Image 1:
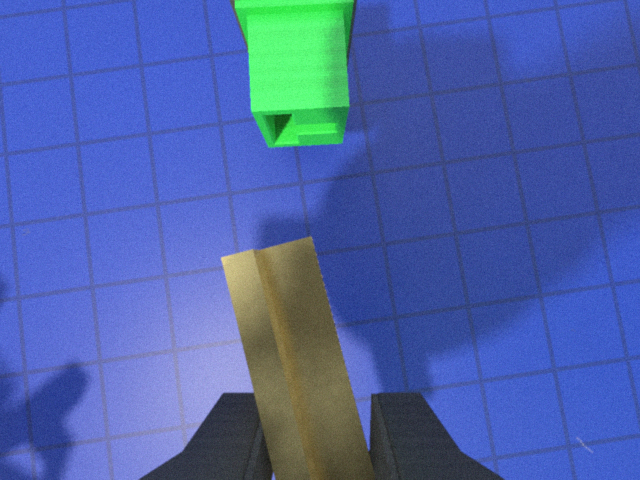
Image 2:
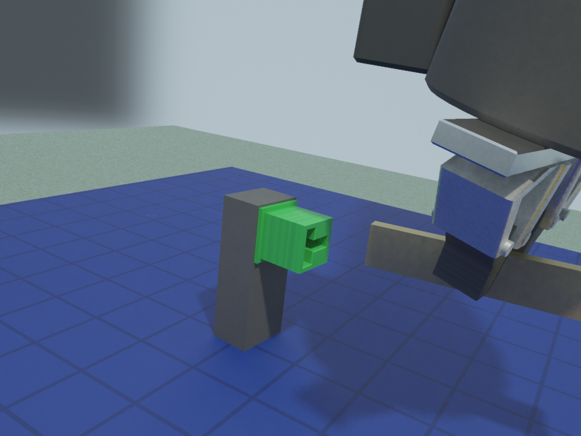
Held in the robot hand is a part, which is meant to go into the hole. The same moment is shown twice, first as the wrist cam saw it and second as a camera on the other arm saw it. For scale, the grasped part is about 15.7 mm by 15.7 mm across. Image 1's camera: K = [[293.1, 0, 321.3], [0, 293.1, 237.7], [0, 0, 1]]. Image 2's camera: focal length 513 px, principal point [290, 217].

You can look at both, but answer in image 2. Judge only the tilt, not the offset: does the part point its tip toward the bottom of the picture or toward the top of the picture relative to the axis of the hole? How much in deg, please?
5° down
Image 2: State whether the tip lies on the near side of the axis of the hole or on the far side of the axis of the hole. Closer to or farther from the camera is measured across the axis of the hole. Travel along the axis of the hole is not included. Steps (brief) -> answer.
Image 2: tip at [373, 239], hole at [316, 245]
Image 1: tip at [273, 247], hole at [303, 129]
Let g be the gap along the axis, d the offset away from image 2's camera, and s the offset downward in image 2
s ≈ -9.3 mm
In image 2 it looks 19.4 mm out along the axis: 0.86 g + 0.5 d + 0.01 s = 19.4
In image 1 it looks -7.2 mm across the axis (right is positive): 0.95 d - 0.32 s = -7.2
Solving: g = 28.9 mm, d = -10.7 mm
Answer: near side
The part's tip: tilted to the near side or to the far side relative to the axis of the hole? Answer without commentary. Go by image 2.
near side
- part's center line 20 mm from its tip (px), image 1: [298, 347]
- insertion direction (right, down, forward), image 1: [-0.06, -1.00, 0.06]
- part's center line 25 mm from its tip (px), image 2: [441, 255]
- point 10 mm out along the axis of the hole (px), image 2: [336, 252]
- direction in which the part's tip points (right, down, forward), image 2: [-0.90, -0.21, 0.39]
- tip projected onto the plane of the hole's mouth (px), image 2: [311, 219]
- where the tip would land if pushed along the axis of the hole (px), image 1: [266, 105]
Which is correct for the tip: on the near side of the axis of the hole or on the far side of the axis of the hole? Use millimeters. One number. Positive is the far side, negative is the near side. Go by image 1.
-11.9
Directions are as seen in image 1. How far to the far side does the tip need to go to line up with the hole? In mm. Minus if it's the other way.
11.9
